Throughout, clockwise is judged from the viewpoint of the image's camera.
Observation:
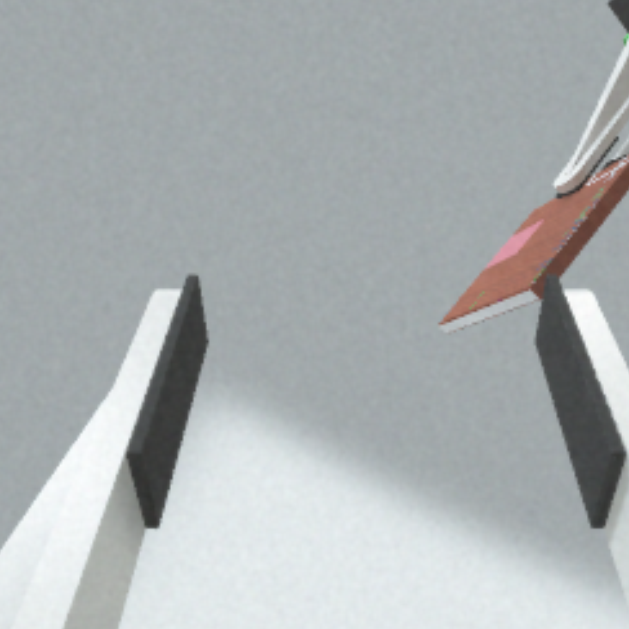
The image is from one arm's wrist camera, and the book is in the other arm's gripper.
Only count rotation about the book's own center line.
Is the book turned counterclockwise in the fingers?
Yes

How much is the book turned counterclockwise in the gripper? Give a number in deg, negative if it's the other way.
+9
